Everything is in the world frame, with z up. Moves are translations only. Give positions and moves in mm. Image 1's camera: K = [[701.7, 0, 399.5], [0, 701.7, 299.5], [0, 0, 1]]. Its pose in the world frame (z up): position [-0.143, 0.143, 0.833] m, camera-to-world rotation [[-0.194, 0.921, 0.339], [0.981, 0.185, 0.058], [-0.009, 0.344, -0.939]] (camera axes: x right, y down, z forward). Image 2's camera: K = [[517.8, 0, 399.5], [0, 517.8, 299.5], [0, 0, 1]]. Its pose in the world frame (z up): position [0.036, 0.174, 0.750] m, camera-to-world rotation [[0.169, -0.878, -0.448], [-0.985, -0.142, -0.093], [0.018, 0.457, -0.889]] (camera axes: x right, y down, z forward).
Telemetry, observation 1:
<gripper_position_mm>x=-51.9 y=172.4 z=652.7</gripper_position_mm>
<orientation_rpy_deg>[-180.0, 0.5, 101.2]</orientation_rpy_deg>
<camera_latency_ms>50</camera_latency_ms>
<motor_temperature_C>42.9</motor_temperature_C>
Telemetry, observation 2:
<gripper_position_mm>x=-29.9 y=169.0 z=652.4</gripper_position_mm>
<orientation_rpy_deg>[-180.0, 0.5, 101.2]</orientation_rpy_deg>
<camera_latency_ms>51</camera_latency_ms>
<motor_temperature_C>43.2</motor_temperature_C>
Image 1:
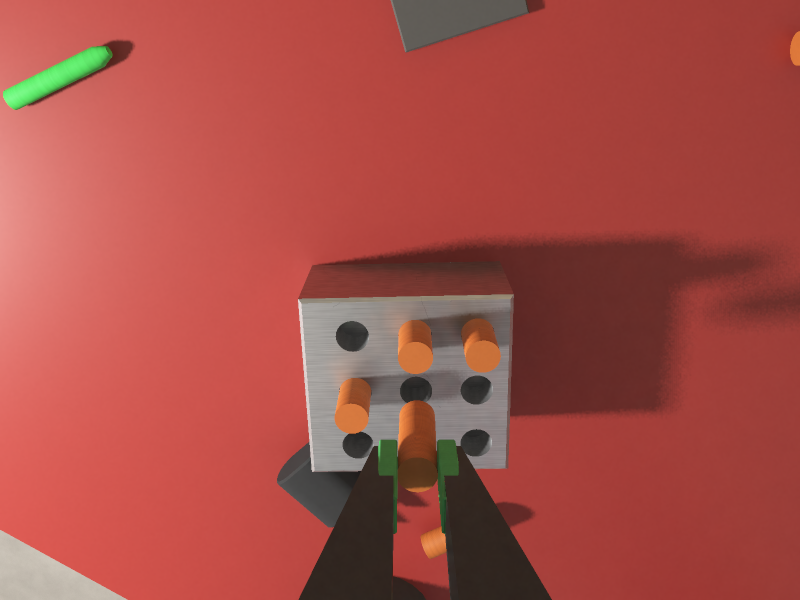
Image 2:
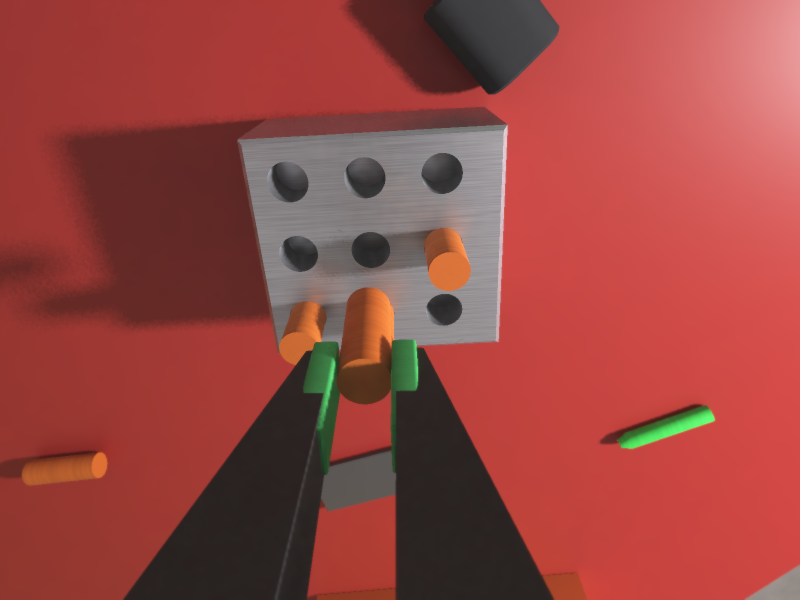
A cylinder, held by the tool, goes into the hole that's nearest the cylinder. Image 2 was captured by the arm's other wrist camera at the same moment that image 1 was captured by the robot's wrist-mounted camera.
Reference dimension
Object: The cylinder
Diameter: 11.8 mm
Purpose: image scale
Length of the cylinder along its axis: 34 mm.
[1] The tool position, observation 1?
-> x=-51.9 y=172.4 z=652.7
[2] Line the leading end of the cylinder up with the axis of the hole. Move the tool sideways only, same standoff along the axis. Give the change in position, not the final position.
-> x=5.2 y=1.0 z=0.0
